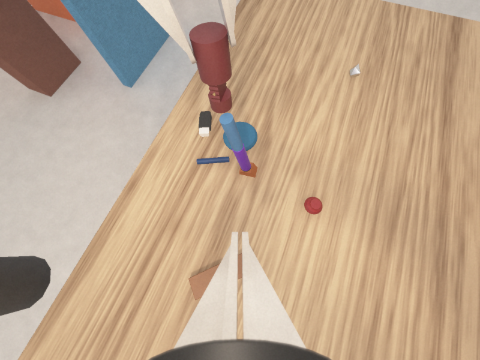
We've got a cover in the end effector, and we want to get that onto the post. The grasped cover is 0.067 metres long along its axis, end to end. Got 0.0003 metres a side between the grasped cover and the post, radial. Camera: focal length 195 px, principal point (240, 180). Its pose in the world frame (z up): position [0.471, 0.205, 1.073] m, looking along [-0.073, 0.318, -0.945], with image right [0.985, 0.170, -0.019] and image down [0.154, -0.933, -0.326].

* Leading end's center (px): (221, 105)
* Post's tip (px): (226, 118)
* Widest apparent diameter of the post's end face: 14 px
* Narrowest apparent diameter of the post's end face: 11 px
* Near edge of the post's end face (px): (228, 123)
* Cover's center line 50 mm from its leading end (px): (212, 55)
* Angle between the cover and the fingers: 9°
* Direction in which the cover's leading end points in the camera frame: [0.06, 0.44, 0.89]
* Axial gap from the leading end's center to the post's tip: 11.6 mm
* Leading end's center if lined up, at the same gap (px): (223, 110)
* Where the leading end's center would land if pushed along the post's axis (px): (224, 113)
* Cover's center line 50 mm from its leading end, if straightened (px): (203, 60)
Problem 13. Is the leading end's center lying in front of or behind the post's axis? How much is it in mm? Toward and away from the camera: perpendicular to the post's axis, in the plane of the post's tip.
Behind, 7.4 mm
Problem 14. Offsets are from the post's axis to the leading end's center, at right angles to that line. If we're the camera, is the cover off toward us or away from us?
away from us
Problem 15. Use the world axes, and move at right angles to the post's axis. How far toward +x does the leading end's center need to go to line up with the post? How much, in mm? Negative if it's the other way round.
2.9
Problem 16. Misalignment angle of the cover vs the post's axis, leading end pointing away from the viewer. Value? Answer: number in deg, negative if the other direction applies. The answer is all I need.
-2
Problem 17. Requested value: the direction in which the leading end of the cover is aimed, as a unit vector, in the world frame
[0.06, -0.12, -0.99]
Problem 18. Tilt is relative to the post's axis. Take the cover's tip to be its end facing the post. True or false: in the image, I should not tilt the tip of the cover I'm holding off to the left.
True
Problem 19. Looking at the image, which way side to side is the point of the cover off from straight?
Left
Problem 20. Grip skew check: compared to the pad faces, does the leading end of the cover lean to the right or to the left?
Left
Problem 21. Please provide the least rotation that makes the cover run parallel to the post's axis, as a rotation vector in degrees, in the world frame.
[6, -7, 1]
